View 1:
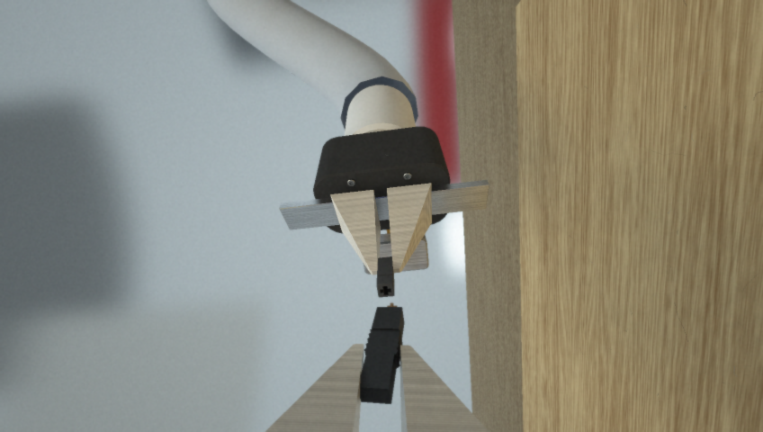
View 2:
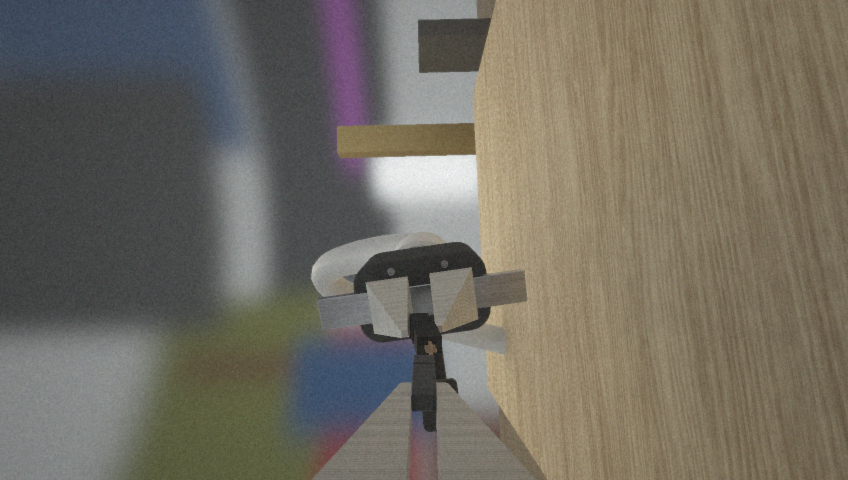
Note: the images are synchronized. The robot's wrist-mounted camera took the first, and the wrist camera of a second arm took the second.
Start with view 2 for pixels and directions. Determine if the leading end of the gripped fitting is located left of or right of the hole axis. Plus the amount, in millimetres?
Right, 3.1 mm

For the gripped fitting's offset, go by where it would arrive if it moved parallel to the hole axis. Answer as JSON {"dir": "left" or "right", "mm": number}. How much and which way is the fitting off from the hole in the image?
{"dir": "right", "mm": 3.1}

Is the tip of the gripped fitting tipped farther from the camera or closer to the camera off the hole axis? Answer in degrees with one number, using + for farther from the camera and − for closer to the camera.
-2

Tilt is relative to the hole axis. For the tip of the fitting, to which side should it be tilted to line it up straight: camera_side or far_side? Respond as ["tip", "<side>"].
["tip", "far_side"]

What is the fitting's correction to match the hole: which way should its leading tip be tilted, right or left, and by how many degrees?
Left, 8 degrees

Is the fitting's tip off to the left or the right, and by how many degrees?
The right, 8°
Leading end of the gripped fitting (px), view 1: [392, 306]
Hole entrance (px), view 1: [385, 290]
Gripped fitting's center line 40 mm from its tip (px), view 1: [375, 390]
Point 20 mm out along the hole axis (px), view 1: [385, 322]
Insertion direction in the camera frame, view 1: [0.02, -0.43, 0.90]
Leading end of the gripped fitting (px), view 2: [431, 351]
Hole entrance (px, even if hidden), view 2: [424, 364]
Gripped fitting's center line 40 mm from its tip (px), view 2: [419, 320]
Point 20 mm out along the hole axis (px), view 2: [424, 341]
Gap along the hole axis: 10.9 mm
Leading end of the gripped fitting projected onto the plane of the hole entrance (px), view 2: [432, 364]
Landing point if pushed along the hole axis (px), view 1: [392, 290]

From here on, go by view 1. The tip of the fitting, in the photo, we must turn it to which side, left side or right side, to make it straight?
left
